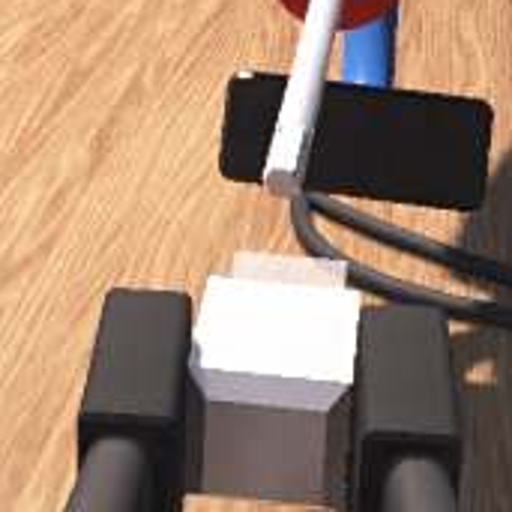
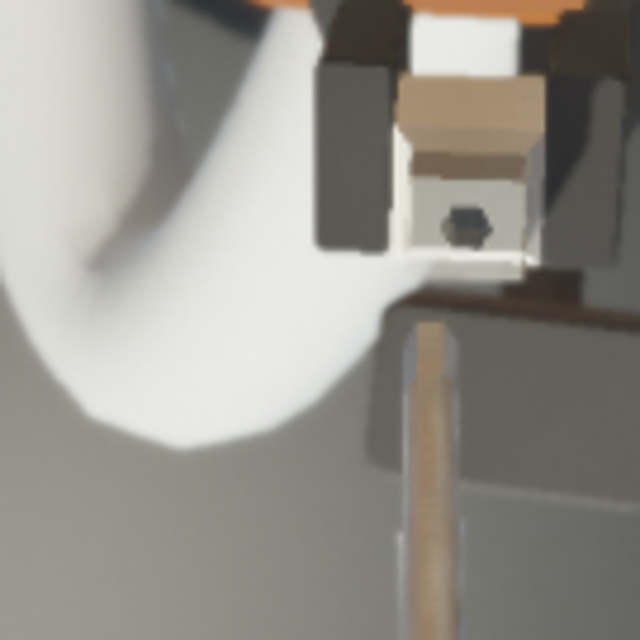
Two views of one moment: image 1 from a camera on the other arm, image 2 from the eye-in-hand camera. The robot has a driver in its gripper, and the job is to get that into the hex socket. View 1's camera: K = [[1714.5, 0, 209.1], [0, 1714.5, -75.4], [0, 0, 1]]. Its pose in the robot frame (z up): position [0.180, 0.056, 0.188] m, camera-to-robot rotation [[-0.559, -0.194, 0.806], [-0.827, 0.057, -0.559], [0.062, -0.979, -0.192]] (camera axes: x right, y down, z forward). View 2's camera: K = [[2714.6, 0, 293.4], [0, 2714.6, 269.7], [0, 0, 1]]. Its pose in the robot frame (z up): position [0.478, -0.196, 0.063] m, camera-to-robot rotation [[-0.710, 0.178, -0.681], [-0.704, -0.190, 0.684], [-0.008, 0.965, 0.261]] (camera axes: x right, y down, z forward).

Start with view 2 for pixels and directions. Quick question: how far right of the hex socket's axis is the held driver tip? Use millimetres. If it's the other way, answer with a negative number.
-2.6
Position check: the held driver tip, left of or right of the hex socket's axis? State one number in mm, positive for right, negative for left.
-2.6
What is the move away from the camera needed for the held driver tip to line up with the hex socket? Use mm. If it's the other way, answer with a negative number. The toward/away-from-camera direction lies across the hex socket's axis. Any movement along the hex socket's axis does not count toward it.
-1.5
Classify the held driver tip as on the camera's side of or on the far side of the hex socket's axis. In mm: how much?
1.5 mm to the far side
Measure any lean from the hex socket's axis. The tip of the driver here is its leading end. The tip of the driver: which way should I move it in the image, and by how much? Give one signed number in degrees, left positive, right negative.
-2°
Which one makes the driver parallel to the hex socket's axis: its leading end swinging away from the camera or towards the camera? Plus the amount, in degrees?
1 degree away
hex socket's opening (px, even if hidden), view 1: (288, 299)
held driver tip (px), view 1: (281, 184)
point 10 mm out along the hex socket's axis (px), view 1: (297, 247)
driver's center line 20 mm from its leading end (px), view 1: (302, 101)
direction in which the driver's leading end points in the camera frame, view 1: [-0.16, 0.35, -0.92]
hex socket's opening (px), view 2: (466, 228)
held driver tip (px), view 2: (430, 340)
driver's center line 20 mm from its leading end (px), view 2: (431, 459)
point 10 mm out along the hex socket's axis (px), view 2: (464, 273)
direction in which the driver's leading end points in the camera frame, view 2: [0.04, -0.43, 0.90]
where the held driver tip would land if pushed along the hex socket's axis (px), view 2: (436, 242)
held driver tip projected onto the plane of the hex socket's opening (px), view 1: (262, 283)
